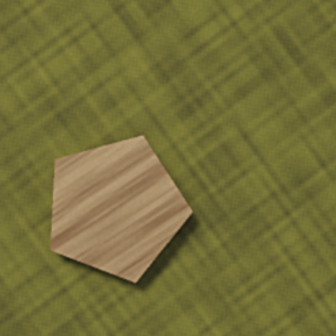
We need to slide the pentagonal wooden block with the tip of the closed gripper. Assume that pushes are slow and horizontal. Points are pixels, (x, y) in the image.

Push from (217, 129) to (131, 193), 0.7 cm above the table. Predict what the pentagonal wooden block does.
It slides along with almost no turn.
